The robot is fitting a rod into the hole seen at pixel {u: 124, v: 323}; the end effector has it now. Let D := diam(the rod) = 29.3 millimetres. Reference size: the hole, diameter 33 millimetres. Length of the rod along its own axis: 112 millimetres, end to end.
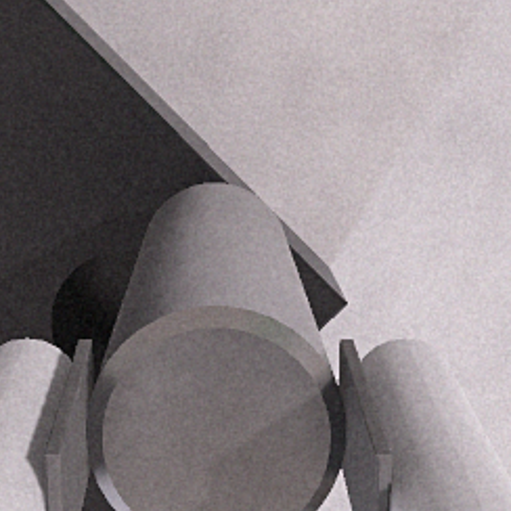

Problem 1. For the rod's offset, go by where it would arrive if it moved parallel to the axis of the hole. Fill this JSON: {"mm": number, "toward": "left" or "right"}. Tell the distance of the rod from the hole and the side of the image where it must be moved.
{"mm": 20.2, "toward": "left"}
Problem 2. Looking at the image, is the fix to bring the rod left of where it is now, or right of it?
The fix is to bring it left.
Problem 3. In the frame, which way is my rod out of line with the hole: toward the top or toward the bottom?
top
